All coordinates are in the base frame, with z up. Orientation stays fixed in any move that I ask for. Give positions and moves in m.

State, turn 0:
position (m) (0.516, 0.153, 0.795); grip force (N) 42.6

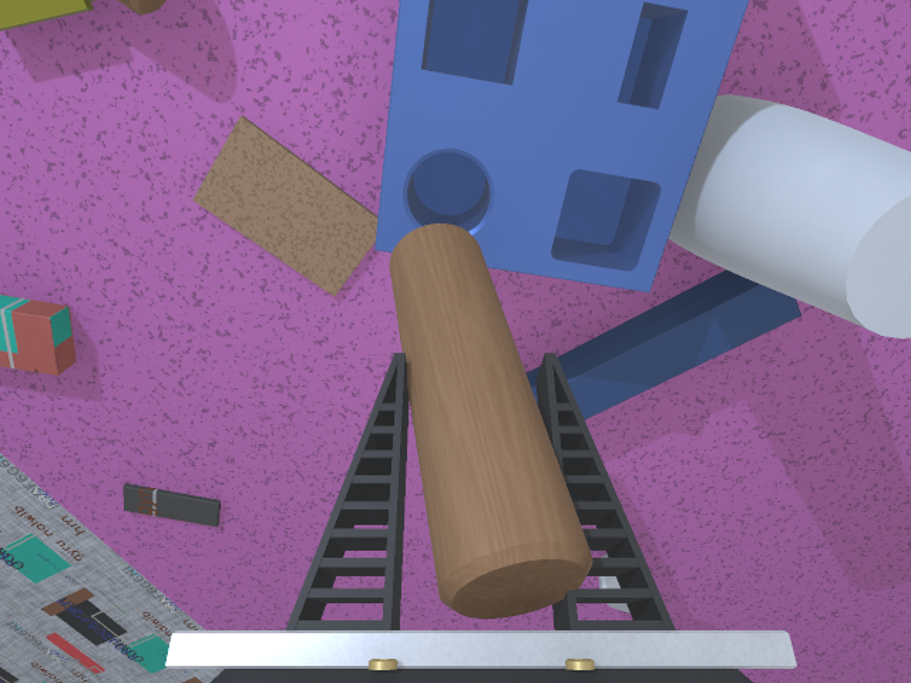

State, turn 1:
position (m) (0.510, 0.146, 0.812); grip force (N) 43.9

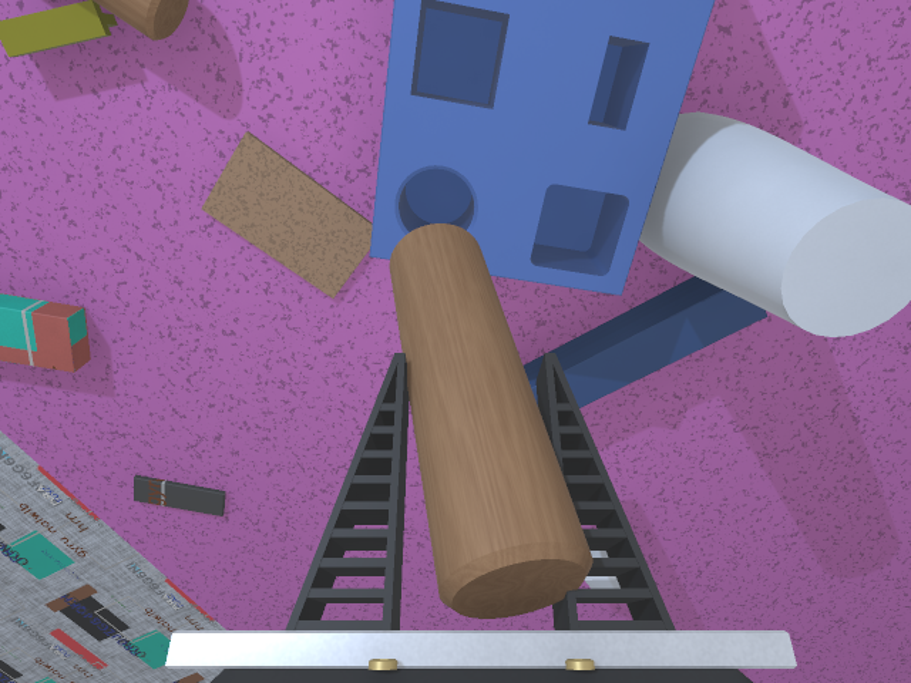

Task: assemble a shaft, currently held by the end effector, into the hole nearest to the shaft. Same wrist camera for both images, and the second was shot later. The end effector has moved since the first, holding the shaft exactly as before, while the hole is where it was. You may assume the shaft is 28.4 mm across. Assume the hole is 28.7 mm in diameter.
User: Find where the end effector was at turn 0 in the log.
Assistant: (0.516, 0.153, 0.795)

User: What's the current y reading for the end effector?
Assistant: 0.146

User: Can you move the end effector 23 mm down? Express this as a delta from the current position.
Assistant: (0.000, 0.000, -0.023)
